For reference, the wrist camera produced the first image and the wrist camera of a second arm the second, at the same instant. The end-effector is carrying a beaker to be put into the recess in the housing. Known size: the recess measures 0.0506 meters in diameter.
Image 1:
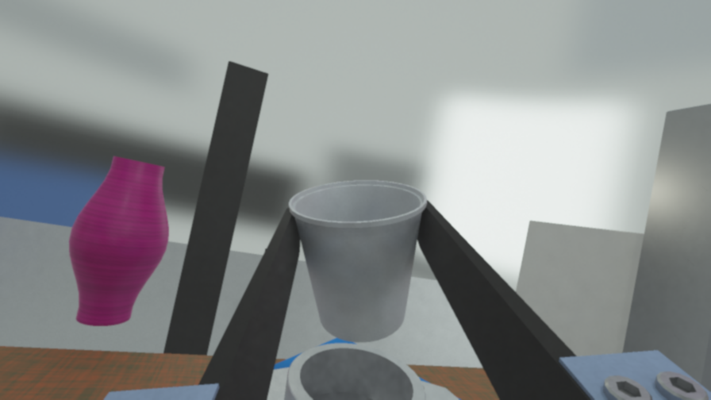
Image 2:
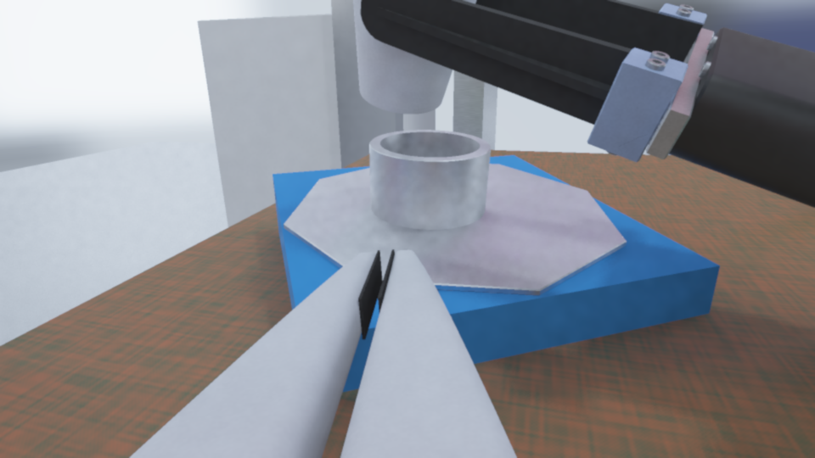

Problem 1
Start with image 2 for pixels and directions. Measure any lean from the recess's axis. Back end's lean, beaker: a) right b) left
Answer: a

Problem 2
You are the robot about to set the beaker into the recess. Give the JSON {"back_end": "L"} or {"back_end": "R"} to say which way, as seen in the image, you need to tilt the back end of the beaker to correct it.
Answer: {"back_end": "L"}

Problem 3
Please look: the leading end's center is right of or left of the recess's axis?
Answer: Left

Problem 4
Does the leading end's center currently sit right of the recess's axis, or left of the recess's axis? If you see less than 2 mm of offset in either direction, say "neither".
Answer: Left

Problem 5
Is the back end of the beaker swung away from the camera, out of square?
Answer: No

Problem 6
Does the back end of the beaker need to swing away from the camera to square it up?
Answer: Yes

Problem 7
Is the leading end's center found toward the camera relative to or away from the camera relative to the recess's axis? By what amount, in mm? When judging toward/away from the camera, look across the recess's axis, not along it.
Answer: Away, 9.0 mm

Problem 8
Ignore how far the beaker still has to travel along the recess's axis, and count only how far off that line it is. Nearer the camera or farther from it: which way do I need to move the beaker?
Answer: Nearer the camera.
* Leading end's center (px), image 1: (362, 312)
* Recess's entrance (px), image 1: (356, 377)
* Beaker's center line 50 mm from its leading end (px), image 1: (358, 218)
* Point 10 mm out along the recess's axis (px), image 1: (359, 356)
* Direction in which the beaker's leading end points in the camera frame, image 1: [0.04, 0.95, 0.31]
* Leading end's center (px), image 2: (401, 93)
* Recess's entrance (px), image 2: (429, 143)
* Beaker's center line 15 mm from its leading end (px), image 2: (405, 64)
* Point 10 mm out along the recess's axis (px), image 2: (430, 123)
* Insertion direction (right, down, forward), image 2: [-0.02, 0.91, 0.42]
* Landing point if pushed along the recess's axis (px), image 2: (400, 138)
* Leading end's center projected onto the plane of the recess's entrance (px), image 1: (355, 356)

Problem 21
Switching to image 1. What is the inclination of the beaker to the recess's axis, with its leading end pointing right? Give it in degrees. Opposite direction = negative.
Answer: +9
